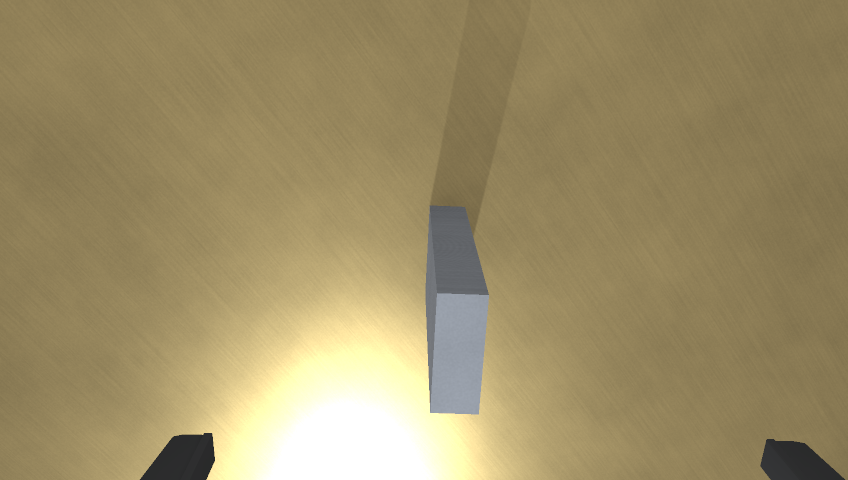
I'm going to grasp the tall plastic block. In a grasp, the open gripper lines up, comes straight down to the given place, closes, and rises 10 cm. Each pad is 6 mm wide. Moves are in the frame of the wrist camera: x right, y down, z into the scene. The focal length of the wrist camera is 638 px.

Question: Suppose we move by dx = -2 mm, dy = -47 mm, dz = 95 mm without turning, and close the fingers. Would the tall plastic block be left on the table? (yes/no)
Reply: yes

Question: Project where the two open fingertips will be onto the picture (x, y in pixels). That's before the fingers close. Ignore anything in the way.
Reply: (299, 218) and (610, 223)

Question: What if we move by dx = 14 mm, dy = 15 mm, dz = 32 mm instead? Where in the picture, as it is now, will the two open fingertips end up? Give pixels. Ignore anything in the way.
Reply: (315, 464) and (750, 469)

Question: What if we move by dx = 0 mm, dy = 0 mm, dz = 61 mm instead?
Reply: (283, 378) and (652, 382)

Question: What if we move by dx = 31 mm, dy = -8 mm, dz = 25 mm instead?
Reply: (384, 375) and (837, 381)

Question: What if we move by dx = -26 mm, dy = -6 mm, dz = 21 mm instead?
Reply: (130, 388) and (601, 394)

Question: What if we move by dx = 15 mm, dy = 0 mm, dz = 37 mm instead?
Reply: (322, 398) and (743, 403)
